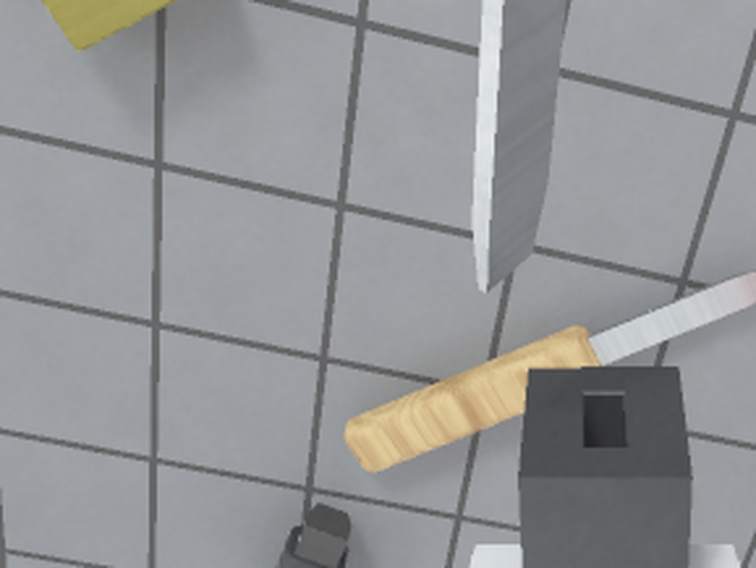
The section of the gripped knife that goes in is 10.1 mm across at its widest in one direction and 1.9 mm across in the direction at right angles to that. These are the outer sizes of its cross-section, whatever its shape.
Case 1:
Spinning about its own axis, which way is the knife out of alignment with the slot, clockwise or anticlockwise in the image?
It's out clockwise.

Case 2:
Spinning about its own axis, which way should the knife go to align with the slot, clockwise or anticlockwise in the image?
It should go anticlockwise.

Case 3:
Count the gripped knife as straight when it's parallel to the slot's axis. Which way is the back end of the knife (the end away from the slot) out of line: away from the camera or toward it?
Toward it

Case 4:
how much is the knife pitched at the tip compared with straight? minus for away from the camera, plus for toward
-15.6°

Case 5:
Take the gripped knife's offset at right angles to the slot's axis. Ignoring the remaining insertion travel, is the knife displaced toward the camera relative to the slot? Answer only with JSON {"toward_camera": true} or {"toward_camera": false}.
{"toward_camera": true}

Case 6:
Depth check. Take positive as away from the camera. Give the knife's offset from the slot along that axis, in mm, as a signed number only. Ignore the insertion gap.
-7

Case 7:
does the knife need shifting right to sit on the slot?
yes

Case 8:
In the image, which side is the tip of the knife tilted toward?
Left

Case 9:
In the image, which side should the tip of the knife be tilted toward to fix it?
Right
